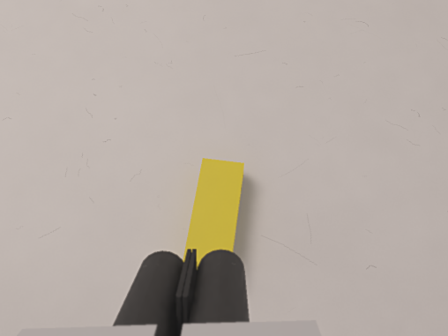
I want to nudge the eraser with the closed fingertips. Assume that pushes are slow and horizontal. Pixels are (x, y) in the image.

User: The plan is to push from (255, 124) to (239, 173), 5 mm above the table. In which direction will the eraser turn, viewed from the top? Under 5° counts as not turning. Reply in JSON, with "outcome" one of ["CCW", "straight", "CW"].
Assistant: {"outcome": "straight"}
